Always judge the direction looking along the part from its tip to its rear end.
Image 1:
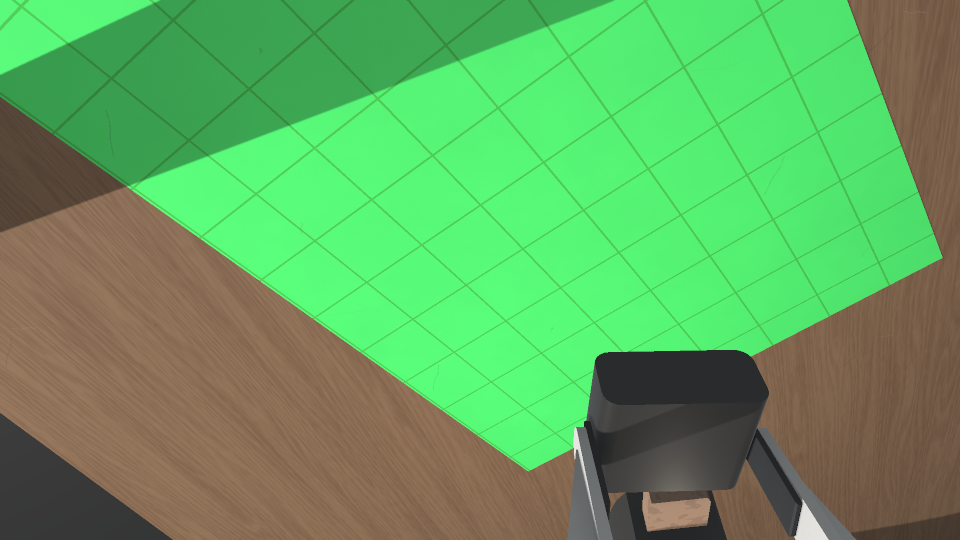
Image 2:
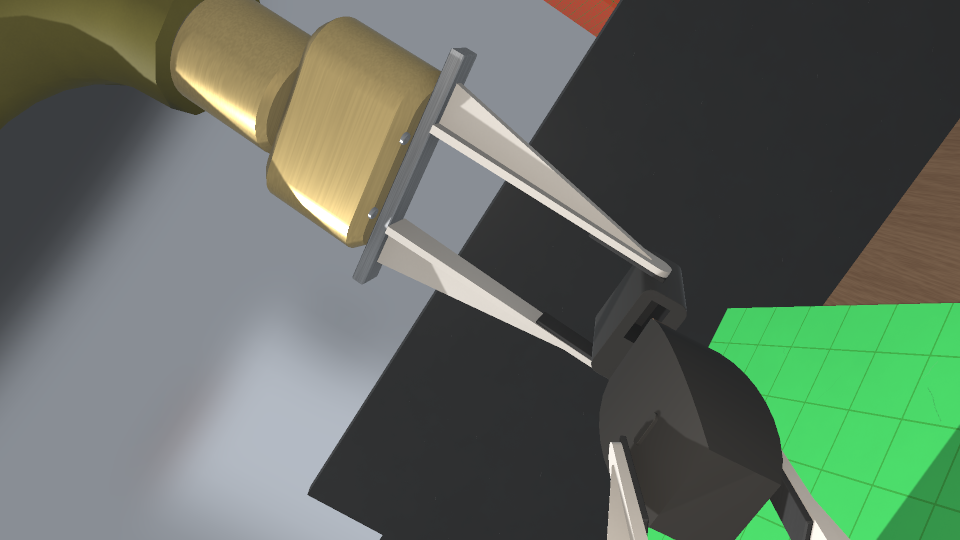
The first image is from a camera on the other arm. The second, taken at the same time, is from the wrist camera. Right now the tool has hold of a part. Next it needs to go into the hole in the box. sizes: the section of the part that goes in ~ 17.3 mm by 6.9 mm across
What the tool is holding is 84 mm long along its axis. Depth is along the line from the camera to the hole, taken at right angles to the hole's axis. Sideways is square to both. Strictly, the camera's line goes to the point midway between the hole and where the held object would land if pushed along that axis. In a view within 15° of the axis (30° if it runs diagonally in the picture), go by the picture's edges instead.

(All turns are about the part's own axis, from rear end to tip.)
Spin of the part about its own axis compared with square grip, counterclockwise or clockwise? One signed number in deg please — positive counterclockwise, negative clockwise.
28
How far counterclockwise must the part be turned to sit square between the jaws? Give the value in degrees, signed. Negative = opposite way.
-28
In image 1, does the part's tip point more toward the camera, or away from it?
Toward
